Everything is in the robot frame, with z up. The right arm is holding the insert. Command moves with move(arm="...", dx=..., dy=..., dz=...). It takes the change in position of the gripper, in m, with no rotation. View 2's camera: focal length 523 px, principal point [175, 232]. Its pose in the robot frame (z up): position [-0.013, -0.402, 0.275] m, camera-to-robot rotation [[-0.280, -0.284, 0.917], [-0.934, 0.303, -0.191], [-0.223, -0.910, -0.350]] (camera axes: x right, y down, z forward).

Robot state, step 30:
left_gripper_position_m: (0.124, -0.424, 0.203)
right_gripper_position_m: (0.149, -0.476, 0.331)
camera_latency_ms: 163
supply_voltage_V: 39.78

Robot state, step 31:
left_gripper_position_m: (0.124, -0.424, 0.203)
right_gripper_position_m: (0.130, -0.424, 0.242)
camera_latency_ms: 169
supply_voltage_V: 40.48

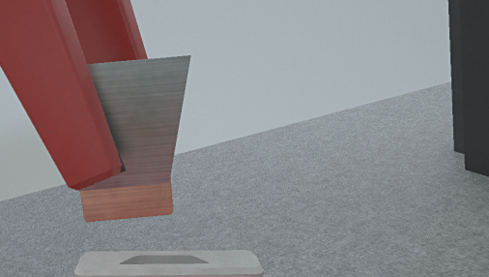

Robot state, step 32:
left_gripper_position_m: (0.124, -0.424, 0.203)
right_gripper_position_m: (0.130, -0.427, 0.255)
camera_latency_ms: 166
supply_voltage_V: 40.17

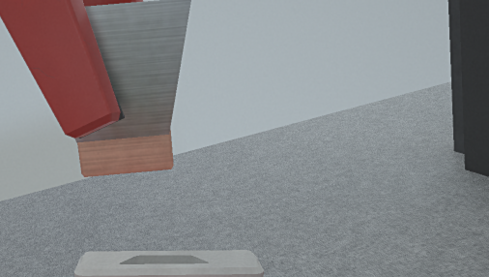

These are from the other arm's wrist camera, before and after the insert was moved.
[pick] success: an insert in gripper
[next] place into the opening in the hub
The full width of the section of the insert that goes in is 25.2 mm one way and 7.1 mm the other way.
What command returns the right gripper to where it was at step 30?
move(arm="right", dx=0.019, dy=-0.049, dz=0.076)

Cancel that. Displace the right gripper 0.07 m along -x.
move(arm="right", dx=-0.070, dy=0.000, dz=0.000)
